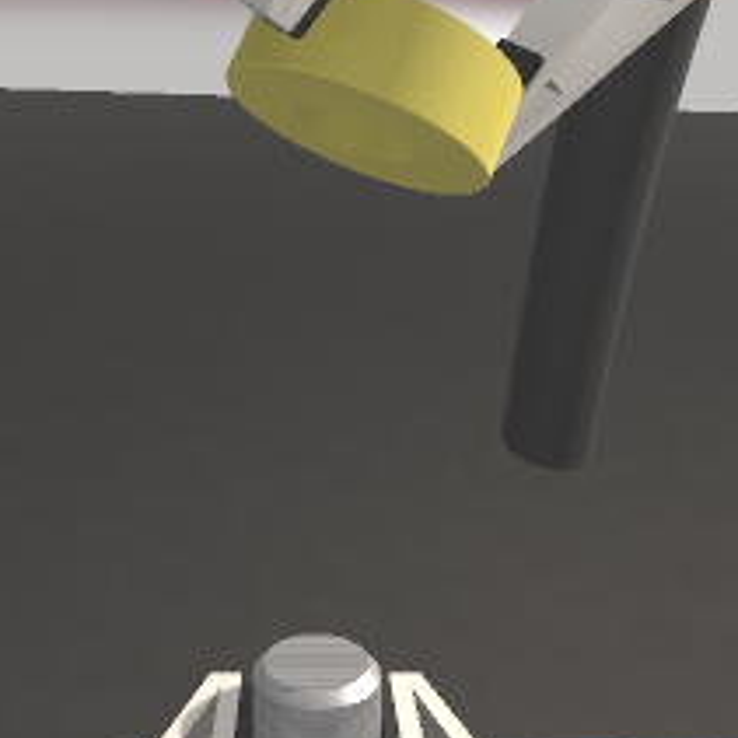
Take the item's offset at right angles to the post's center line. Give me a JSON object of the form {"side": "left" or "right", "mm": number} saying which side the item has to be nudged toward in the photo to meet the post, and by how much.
{"side": "left", "mm": 5.0}
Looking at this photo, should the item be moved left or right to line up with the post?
It should be moved left.
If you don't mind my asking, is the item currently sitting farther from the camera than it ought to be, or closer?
farther
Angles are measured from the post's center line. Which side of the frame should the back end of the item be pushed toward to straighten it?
Left
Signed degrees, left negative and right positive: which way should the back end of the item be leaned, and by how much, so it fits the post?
-23°
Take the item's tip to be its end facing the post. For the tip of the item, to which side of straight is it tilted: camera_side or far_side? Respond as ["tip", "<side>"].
["tip", "camera_side"]
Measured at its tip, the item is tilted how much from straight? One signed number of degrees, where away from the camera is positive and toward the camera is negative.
-11°
